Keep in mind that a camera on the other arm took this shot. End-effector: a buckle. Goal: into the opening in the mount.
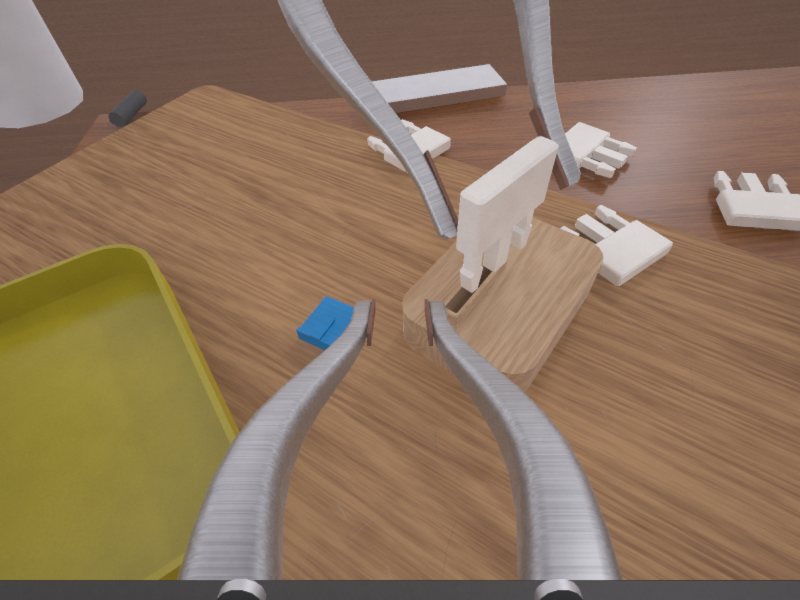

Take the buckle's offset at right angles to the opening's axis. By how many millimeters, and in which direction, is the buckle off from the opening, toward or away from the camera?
9 mm toward the camera

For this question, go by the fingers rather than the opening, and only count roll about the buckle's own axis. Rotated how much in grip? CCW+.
+21°

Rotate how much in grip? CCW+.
-21°

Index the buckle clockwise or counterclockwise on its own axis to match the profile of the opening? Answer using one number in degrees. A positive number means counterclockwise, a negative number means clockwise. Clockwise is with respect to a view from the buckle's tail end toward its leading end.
7

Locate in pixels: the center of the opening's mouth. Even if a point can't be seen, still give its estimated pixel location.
(474, 282)

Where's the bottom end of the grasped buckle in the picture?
(494, 264)

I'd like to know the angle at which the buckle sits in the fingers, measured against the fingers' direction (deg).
50°

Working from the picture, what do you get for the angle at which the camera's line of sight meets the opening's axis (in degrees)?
42°

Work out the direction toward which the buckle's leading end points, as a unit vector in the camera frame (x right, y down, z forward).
[0.03, 0.64, 0.77]

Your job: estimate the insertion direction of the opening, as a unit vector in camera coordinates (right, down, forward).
[0.03, 0.64, 0.77]

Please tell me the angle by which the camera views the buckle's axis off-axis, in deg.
45°

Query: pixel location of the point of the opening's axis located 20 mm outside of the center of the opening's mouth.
(479, 247)

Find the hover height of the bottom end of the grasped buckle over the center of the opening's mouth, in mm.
21 mm

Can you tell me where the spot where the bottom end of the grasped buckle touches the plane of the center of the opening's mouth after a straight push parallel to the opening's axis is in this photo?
(487, 299)

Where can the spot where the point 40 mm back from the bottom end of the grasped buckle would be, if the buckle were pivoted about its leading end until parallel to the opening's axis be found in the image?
(511, 172)
